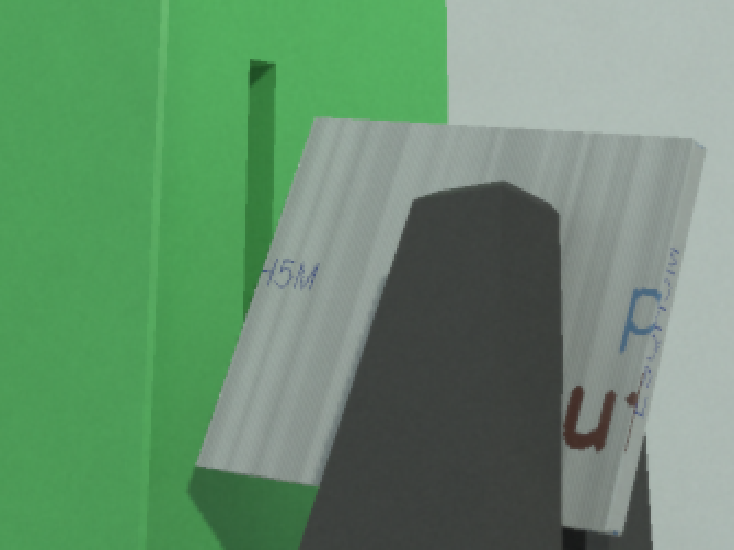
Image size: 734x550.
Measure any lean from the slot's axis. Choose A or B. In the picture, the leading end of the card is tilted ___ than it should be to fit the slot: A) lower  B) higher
B

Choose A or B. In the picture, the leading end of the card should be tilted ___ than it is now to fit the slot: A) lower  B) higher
A

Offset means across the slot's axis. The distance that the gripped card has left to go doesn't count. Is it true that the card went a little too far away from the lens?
No

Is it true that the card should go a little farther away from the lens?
Yes

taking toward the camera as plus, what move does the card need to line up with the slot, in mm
-4.7 mm

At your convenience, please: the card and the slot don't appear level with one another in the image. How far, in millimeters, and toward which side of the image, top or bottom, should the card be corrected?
Toward the top, 4.2 mm

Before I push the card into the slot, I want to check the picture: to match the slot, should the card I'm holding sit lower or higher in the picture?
higher

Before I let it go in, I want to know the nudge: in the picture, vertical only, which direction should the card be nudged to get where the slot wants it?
Up

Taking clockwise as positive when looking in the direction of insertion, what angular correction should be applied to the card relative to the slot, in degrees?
-15°

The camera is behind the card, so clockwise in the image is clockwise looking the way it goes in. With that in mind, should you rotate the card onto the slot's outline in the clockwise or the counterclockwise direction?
Rotate it in the counterclockwise direction.
